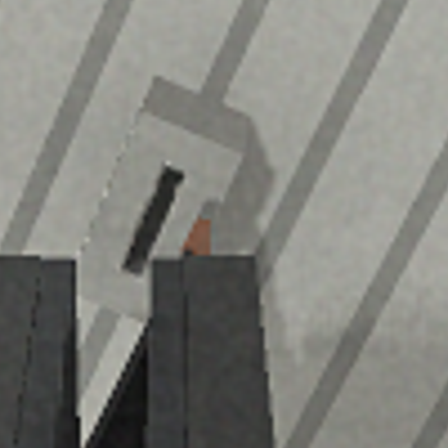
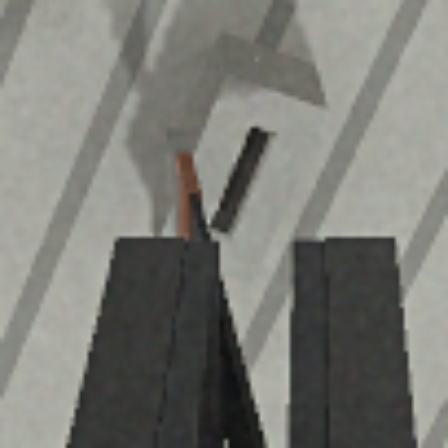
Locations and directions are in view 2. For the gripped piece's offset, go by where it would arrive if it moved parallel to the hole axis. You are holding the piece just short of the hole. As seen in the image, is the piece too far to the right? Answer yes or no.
No

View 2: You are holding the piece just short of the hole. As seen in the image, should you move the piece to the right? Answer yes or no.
Yes

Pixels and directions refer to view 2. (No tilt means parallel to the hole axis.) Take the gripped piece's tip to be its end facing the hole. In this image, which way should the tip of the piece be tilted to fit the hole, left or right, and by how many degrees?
Right, 4 degrees

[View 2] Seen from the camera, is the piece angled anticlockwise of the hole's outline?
Yes

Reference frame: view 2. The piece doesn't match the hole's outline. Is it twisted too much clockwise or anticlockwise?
anticlockwise

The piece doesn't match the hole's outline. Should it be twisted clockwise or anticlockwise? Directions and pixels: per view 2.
clockwise

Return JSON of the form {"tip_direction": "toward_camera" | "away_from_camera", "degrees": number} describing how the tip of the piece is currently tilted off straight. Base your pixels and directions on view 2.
{"tip_direction": "toward_camera", "degrees": 2}

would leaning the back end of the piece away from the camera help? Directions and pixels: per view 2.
no

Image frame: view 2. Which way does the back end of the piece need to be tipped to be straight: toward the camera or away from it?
The back end needs to be tipped toward the camera.

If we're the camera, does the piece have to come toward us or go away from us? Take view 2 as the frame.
away from us

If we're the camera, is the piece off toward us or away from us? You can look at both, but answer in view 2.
toward us

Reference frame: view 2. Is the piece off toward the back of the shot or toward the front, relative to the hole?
Toward the front
